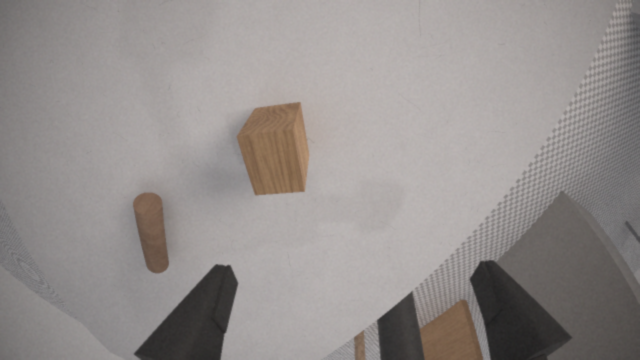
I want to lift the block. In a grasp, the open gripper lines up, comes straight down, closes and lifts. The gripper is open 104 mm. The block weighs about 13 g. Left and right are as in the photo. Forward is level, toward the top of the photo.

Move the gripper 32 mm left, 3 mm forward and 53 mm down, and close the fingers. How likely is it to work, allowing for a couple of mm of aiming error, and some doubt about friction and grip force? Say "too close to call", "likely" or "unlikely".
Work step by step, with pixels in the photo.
Open fingertips: (205, 189) and (388, 189)
Their height above the table: 9 mm
Way in: clear.
Between the pads: nothing. They close 7 mm to the side of it.
Answer: unlikely
